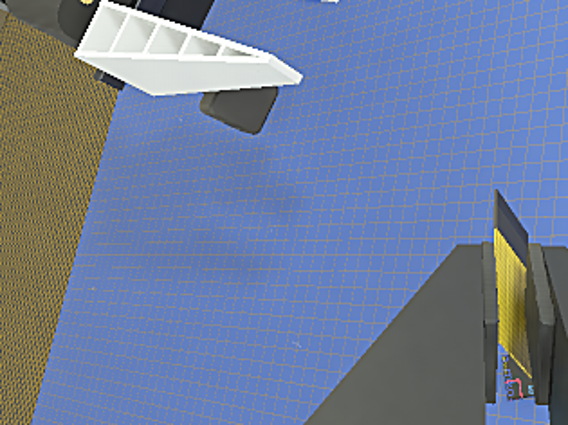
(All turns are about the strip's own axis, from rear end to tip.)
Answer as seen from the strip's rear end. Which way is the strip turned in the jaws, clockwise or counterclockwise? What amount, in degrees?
counterclockwise, 28 degrees
